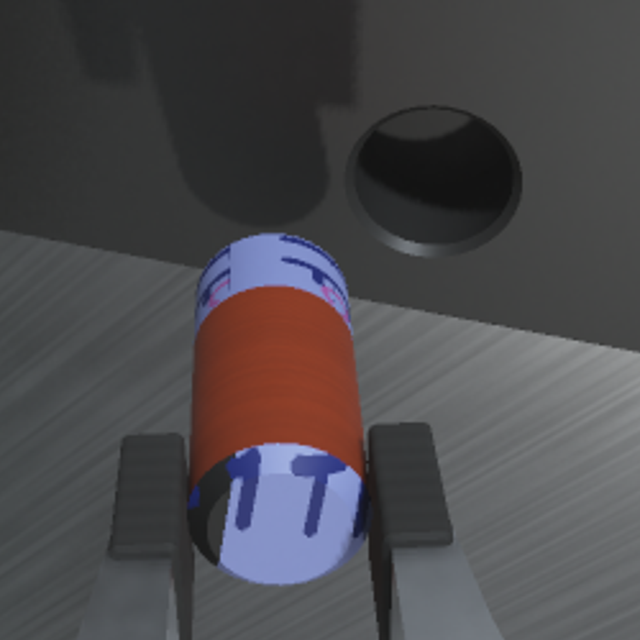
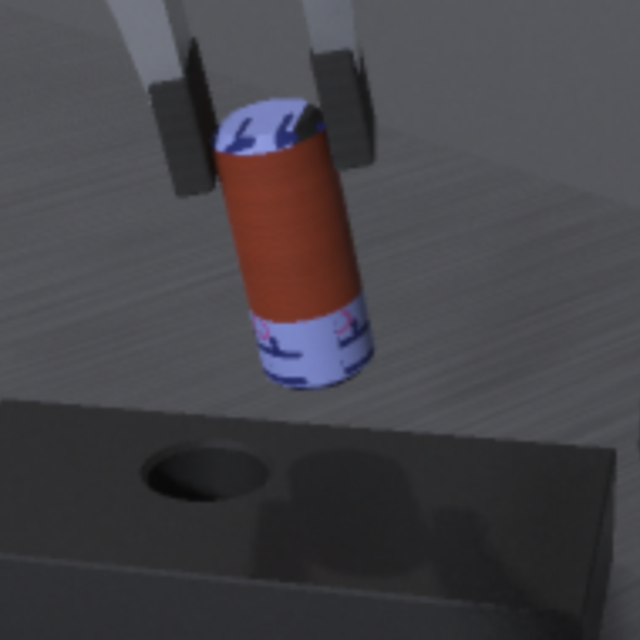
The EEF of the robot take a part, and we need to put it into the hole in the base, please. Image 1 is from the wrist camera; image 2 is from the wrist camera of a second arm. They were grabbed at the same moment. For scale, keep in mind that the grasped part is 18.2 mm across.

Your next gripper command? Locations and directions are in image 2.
Tilt the part's back end 10° to the right and 4° away from the viewer, pivoting on its tip. Move the part 19 mm to the left and 5 mm toward the viewer. Then slide it straight in.
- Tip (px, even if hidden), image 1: (271, 291)
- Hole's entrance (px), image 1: (432, 184)
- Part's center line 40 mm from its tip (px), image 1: (279, 505)
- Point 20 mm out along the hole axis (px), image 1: (421, 279)
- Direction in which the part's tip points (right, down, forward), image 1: [-0.01, -0.59, 0.81]
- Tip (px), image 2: (321, 368)
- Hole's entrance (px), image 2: (207, 469)
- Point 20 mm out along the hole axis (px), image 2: (202, 355)
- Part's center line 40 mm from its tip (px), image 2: (271, 140)
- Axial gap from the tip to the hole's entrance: 15 mm
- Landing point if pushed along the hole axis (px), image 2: (323, 451)
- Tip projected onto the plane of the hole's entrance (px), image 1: (287, 223)

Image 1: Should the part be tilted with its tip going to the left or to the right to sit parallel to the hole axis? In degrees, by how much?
Right, 9°

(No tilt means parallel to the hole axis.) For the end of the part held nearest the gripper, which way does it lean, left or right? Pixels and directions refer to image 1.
right
